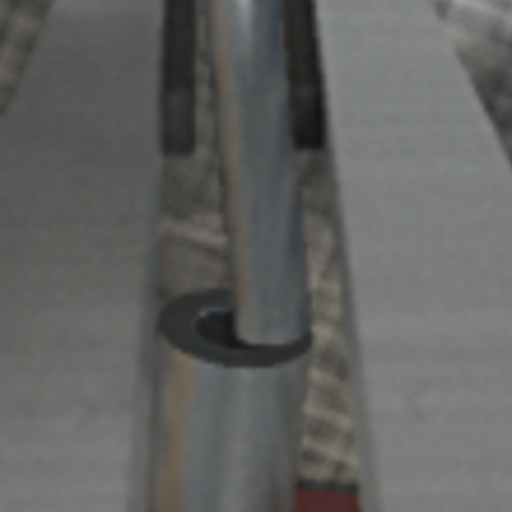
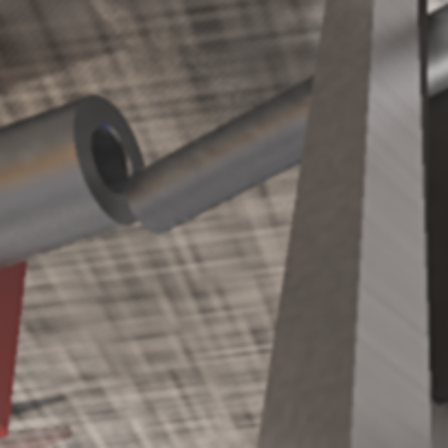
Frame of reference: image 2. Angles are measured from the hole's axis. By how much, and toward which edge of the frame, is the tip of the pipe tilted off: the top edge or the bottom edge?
8° toward the bottom edge
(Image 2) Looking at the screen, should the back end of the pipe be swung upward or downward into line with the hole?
downward
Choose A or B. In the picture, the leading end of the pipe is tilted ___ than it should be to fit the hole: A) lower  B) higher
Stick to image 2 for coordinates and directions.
A
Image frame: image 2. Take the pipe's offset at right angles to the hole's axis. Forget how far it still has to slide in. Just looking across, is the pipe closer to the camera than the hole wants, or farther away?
closer
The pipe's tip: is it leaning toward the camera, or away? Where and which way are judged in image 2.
away
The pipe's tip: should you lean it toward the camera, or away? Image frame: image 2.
toward
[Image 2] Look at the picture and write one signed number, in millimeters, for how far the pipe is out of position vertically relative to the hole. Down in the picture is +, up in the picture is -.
+5 mm
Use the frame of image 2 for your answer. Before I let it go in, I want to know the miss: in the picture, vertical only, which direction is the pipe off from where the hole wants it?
Down
